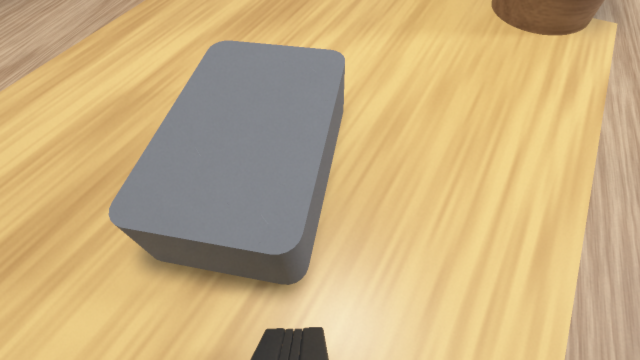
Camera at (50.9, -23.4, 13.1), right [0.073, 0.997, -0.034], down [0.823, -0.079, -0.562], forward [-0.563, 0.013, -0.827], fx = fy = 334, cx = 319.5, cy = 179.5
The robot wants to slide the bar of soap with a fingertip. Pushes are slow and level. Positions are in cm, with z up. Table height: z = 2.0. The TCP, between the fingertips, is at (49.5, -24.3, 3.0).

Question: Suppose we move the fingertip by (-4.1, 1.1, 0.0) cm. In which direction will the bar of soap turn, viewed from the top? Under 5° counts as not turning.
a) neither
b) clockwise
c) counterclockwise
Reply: c

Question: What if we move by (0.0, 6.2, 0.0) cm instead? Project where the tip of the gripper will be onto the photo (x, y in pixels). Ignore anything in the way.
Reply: (519, 326)

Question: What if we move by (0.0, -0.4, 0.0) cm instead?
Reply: (279, 347)
